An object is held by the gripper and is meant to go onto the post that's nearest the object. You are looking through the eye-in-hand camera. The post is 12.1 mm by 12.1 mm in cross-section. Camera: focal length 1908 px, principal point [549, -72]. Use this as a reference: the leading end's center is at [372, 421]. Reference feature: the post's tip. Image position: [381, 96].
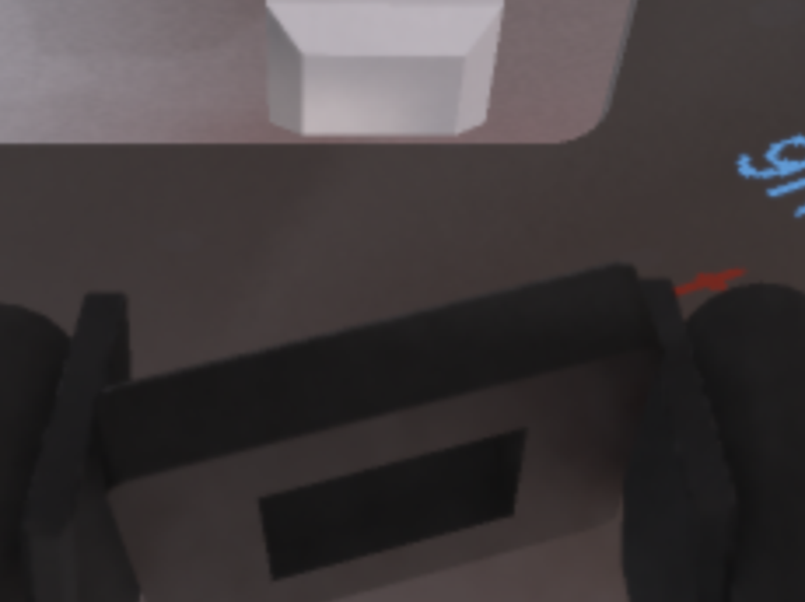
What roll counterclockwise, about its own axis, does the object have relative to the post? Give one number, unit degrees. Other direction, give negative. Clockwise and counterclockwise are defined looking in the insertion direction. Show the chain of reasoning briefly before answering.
Across its leading end, its midline runs from [120, 486] to [611, 359]
Matched to the post, that would run from [119, 483] to [609, 363]
So it's rolled about 2° counterclockwise
Final answer: 2

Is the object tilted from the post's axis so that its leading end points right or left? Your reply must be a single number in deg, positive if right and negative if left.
-13

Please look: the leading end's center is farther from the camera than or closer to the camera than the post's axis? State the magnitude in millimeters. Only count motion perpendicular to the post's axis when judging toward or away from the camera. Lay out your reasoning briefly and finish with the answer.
Leading end at [372, 421], post at [381, 96]
Gap along the axis ≈ 15.6 mm
Pushed straight on, it lands at [371, 149]
Its miss has a component of 53.0 px farther from the camera
Scale that way ≈ 9.15 px/mm
Offset = 53.0 / 9.15 = 5.8 mm
Final answer: 5.8 mm farther

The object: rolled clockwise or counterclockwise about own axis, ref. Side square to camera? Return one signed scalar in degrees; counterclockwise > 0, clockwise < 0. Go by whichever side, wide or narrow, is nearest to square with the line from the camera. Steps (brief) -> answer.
Across its leading end, its midline runs from [120, 486] to [611, 359]
Square to the camera, that would run from [123, 493] to [612, 352]
So it's rolled about 5° clockwise
Final answer: -5
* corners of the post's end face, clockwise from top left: [303, 54], [465, 55], [454, 135], [302, 135]
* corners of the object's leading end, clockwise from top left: [87, 388], [636, 253], [590, 446], [147, 565]
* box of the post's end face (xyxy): [302, 54, 465, 135]
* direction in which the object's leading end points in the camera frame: [-0.29, -0.79, 0.54]
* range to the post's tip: 10.2 cm
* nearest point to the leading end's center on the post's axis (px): [384, 376]
